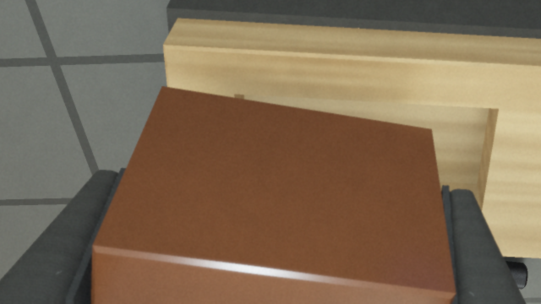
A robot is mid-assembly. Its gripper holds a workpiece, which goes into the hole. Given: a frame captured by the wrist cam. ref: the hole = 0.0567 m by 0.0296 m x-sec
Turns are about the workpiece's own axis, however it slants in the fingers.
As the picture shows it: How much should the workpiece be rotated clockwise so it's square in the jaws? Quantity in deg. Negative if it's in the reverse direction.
-9
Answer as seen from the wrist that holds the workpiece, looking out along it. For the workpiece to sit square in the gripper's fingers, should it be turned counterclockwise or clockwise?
counterclockwise
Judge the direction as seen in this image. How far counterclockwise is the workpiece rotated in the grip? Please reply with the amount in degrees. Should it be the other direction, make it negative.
-9
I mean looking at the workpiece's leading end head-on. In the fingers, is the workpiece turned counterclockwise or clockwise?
counterclockwise
